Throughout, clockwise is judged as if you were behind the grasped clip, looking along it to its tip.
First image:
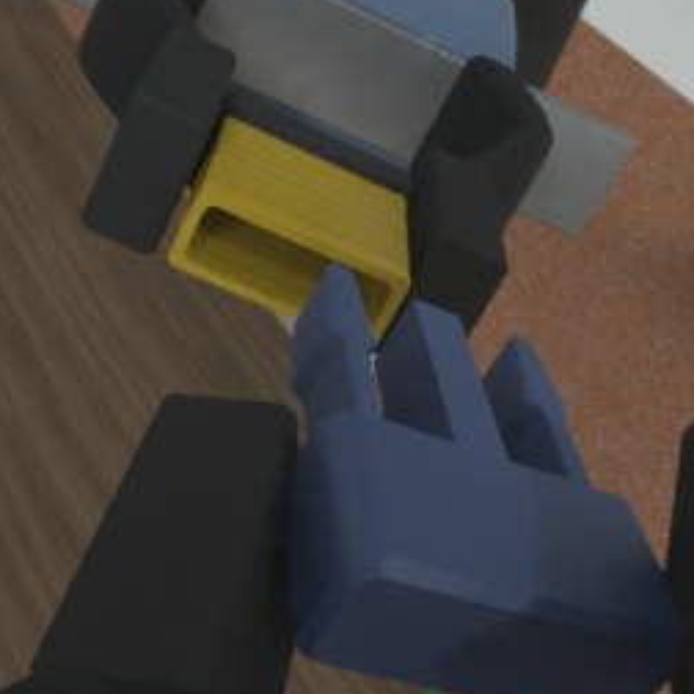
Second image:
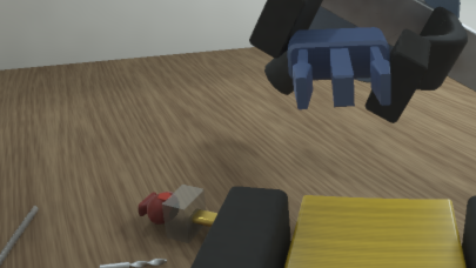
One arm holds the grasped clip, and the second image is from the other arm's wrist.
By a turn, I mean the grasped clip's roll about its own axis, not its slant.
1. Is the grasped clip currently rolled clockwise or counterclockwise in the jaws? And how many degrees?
Clockwise, 29°
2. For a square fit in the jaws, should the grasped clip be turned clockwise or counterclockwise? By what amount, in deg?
Counterclockwise, 29°
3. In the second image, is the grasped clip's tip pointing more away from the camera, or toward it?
Toward
